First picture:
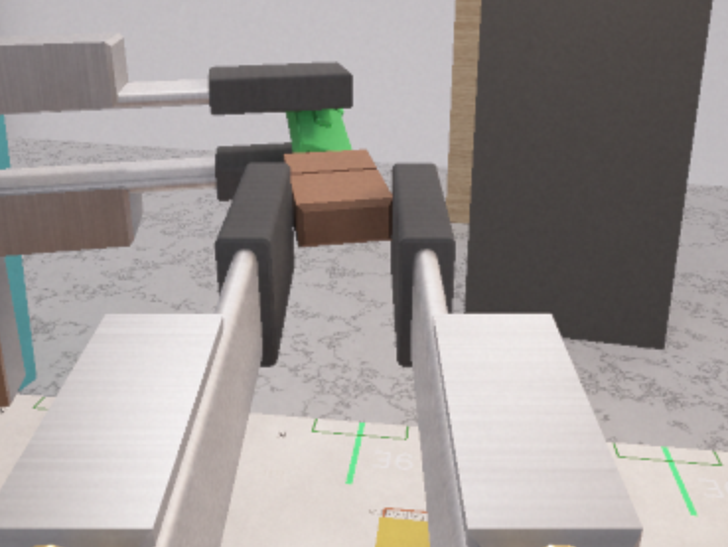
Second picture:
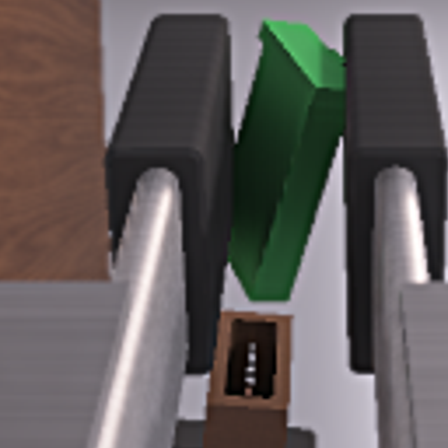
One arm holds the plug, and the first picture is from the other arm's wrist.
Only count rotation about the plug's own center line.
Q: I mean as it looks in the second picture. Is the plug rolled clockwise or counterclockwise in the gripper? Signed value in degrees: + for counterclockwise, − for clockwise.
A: +22.7
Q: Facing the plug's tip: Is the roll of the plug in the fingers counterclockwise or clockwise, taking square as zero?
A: Clockwise
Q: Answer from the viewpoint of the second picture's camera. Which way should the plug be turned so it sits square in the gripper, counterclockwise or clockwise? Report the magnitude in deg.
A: Clockwise, 22.7 degrees
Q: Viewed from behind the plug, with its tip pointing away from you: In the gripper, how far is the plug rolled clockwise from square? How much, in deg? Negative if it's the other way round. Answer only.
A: -22.7
